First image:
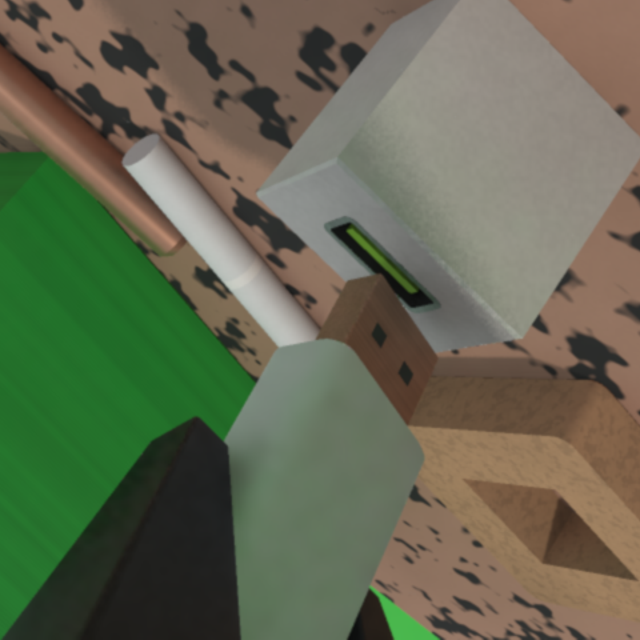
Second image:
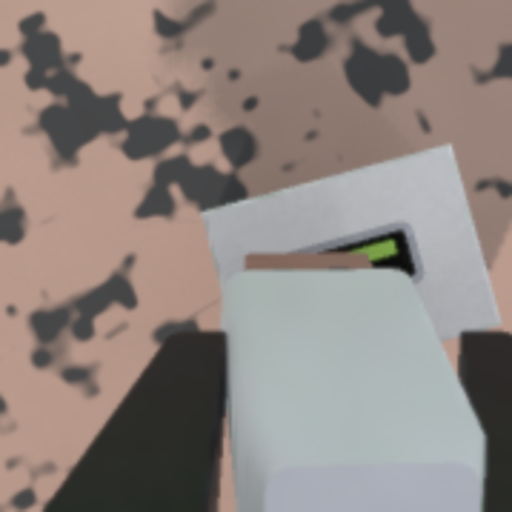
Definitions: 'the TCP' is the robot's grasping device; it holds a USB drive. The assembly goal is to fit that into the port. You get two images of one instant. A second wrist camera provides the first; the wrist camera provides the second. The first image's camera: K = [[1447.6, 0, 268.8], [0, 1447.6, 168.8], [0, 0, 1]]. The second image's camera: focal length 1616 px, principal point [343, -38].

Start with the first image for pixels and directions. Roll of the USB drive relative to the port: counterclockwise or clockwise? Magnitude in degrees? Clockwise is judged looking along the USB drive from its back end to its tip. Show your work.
Across its tip, its midline runs from [364, 275] to [422, 360]
Matched to the port, that would run from [352, 279] to [434, 356]
So it's rolled about 15° clockwise
So: clockwise, 15 deg
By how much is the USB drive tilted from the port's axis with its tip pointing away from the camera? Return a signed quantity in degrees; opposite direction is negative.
17
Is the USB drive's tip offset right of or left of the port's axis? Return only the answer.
right
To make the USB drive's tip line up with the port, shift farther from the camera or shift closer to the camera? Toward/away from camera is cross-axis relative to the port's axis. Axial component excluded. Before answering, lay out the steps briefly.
Tip at [393, 318], port at [382, 265]
Gap along the axis ≈ 3.1 mm
Pushed straight in, it lands at [409, 296]
Its miss has a component of 8.7 px farther from the camera
Scale that way ≈ 4.14 px/mm
Offset = 8.7 / 4.14 = 2.1 mm
So: closer
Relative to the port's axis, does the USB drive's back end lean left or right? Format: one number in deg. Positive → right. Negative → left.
6
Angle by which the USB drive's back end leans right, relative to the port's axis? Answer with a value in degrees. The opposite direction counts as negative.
6
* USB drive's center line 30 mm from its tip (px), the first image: [278, 550]
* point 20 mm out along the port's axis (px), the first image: [271, 417]
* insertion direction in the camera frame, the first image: [0.57, -0.70, 0.43]
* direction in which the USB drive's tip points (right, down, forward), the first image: [0.40, -0.61, 0.69]
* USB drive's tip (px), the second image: [305, 274]
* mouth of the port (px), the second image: [351, 268]
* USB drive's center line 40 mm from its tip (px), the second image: [354, 451]
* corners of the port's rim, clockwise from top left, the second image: [285, 261], [404, 228], [417, 275], [297, 308]
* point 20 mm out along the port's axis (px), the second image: [361, 270]
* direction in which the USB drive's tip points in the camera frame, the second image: [-0.11, -0.13, 0.99]
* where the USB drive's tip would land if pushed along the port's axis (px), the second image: [305, 274]
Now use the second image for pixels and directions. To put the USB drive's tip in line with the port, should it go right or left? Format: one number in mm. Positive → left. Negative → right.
-4.6
